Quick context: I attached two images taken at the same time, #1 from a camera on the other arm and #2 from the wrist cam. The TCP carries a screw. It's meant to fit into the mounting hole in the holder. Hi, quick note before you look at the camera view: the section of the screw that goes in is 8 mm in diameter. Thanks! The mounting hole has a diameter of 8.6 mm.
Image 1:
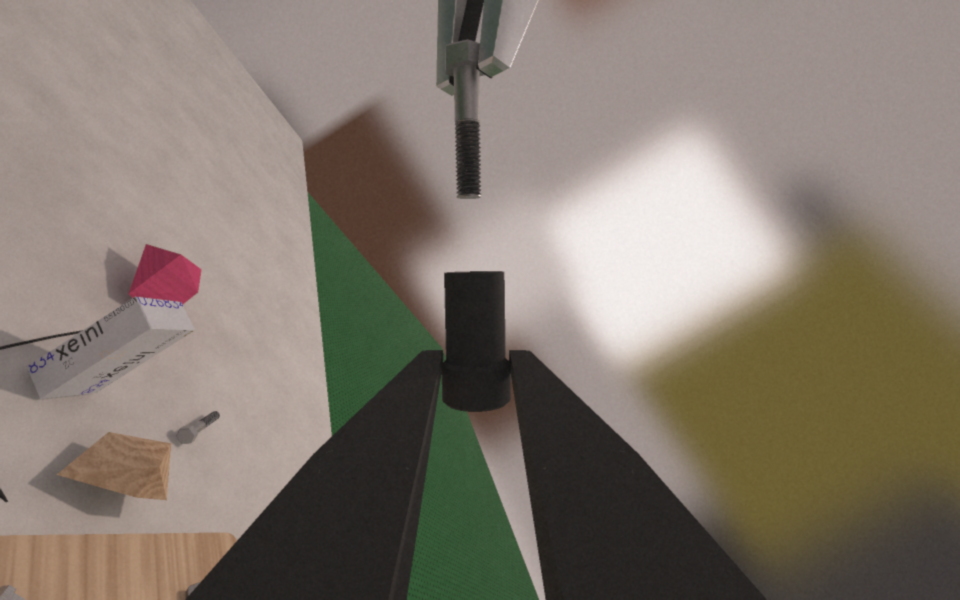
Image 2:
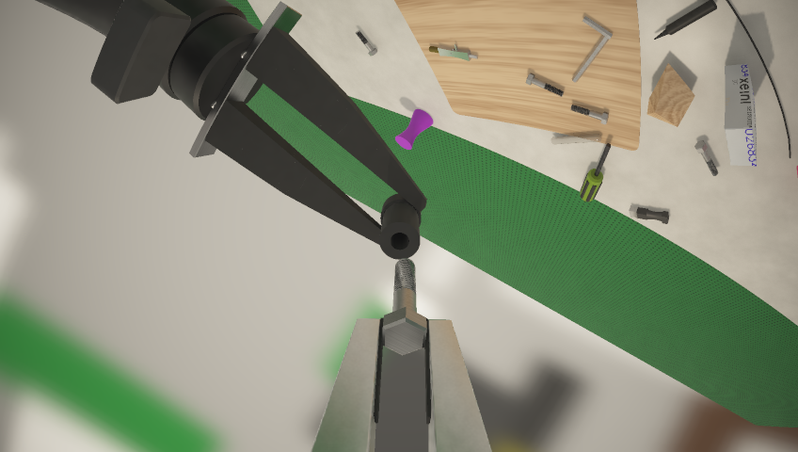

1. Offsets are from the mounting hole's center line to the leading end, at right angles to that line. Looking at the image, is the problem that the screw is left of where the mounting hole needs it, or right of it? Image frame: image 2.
It's right of it.

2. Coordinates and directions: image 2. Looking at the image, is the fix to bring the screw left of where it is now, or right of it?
The fix is to bring it left.

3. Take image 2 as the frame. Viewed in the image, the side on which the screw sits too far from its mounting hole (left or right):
Right
